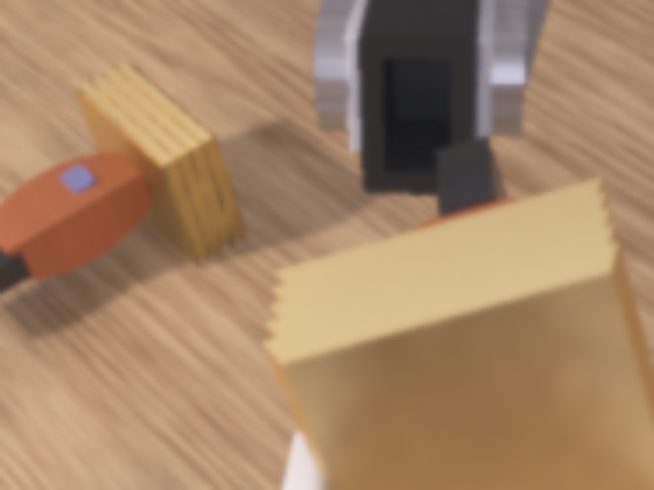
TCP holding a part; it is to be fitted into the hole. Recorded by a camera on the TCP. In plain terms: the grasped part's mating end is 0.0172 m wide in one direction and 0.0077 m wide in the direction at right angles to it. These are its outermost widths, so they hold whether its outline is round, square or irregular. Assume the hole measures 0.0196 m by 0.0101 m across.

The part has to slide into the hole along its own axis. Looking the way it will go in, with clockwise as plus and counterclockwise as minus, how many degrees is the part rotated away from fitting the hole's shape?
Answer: -18°
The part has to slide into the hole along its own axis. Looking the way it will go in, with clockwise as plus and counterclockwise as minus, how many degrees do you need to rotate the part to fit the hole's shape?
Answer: +18°
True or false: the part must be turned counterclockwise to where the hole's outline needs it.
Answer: False
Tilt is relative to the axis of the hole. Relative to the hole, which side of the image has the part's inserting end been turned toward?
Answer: Left
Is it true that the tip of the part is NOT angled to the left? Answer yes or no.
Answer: no
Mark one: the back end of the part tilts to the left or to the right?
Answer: right
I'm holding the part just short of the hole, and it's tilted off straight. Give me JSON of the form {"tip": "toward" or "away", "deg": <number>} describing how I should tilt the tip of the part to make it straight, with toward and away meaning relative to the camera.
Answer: {"tip": "toward", "deg": 7}
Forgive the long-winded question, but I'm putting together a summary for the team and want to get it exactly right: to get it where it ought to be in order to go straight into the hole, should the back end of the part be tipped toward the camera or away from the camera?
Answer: Away
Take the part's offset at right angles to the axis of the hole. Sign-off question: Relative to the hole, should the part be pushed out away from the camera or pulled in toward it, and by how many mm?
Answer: In toward the camera, 2.3 mm
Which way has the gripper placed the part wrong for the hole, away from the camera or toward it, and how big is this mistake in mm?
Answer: Away from the camera, 2.3 mm.
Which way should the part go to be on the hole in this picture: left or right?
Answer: left
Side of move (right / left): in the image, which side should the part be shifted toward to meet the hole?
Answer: Left
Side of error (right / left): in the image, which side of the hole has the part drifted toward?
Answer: Right
